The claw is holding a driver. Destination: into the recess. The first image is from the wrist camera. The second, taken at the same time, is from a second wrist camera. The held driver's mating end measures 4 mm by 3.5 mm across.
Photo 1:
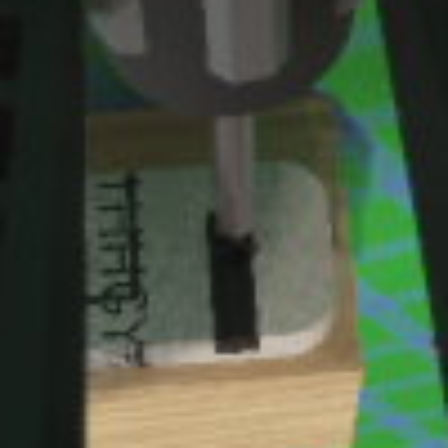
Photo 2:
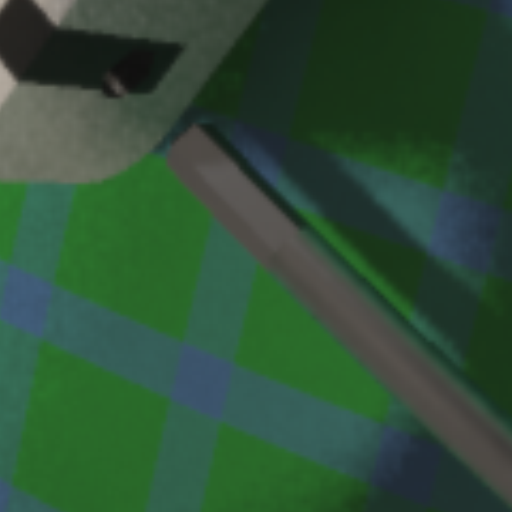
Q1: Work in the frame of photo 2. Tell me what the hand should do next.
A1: It's lined up and straight, so guide it straight in.

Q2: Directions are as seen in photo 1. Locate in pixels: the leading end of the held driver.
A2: (235, 222)

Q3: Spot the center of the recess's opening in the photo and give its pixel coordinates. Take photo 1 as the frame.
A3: (236, 246)

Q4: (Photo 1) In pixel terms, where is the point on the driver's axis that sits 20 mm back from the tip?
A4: (230, 124)

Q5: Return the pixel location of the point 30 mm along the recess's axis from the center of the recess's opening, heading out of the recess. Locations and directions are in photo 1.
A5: (231, 109)

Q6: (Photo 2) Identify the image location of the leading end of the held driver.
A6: (186, 141)

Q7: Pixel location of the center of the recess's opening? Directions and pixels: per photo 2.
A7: (127, 73)

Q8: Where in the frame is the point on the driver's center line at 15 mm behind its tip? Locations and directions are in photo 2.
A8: (347, 306)

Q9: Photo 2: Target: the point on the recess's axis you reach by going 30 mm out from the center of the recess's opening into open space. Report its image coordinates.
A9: (441, 404)

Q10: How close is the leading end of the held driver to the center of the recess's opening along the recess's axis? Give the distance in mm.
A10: 7 mm

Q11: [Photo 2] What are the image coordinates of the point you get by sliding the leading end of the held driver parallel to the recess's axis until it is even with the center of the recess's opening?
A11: (125, 73)

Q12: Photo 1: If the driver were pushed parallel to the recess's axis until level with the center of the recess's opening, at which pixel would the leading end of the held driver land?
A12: (236, 248)
